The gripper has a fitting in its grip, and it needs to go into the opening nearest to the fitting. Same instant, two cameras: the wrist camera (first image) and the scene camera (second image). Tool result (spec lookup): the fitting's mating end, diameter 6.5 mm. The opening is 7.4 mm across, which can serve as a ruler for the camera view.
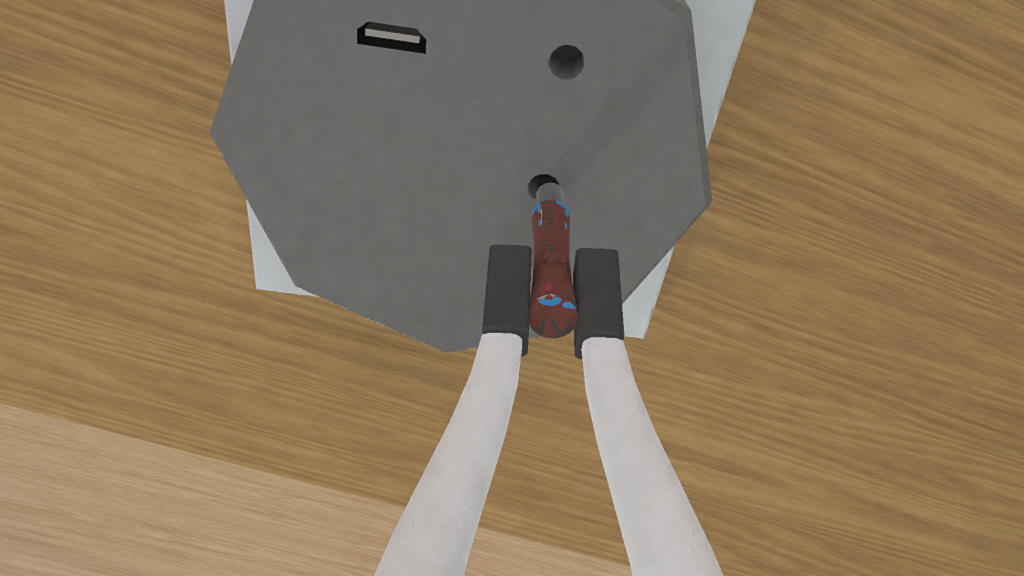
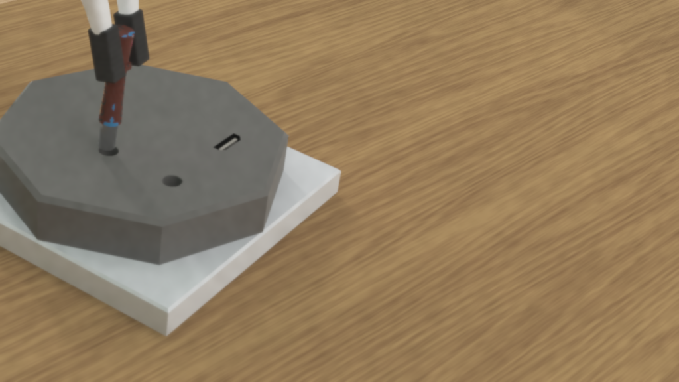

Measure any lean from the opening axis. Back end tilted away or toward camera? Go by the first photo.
toward
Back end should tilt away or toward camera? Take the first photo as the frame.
away
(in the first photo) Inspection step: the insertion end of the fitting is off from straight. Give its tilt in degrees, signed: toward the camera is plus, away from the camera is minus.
-5°
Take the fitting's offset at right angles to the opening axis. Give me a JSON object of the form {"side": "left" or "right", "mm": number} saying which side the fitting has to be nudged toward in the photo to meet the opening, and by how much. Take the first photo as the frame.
{"side": "left", "mm": 1.5}
